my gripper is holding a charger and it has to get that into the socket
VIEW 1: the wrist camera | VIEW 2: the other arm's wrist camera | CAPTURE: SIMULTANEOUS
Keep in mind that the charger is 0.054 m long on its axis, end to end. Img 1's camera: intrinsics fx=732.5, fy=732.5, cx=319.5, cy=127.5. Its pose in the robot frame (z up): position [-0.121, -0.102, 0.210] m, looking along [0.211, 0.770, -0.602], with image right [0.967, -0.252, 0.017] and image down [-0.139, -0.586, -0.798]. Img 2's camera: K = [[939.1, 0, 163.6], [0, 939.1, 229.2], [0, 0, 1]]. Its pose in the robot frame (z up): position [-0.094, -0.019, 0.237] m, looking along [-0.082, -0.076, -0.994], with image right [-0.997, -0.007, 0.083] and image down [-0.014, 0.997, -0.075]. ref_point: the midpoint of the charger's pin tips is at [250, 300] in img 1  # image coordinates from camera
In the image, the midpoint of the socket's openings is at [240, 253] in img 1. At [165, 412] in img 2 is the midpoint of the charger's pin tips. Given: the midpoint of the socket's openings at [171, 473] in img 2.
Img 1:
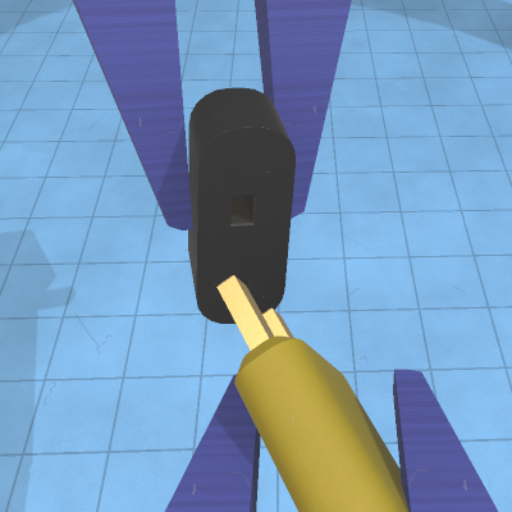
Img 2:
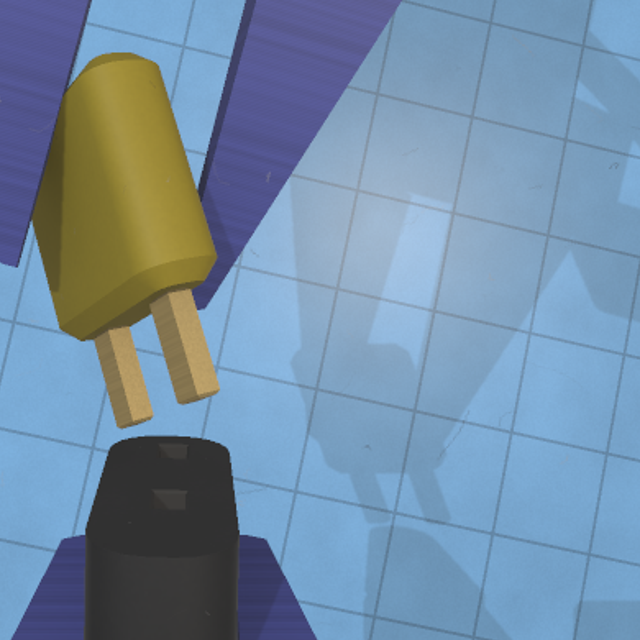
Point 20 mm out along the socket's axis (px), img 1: [257, 318]
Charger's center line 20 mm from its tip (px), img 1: [296, 383]
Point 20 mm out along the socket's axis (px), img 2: [174, 342]
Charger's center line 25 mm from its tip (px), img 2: [123, 263]
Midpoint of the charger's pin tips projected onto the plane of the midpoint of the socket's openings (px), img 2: [164, 459]
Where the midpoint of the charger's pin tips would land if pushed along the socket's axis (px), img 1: [244, 278]

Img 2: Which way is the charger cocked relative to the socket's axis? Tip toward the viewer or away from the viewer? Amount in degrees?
18° toward

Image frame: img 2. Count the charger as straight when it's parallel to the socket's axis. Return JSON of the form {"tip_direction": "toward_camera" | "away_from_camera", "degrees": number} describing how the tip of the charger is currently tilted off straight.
{"tip_direction": "toward_camera", "degrees": 18}

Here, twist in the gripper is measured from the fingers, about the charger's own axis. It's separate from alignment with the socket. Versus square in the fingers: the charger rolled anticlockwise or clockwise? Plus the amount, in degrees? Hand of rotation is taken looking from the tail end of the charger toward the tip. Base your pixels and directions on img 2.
18° anticlockwise

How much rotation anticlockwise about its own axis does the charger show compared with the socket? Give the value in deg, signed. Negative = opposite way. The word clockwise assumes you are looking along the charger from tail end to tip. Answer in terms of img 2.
32

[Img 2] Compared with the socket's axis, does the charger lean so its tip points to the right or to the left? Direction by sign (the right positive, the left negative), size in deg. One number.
17

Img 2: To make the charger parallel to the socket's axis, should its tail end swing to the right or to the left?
Right

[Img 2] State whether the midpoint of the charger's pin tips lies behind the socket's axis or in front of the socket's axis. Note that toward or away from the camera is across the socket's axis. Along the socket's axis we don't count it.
Behind

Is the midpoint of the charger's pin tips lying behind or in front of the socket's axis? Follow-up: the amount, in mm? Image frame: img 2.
6.6 mm behind

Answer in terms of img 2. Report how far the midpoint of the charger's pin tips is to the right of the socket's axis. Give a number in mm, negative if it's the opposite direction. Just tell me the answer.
-1.0

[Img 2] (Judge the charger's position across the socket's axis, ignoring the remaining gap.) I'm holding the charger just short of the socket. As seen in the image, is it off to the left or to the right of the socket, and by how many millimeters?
To the left, 1.0 mm
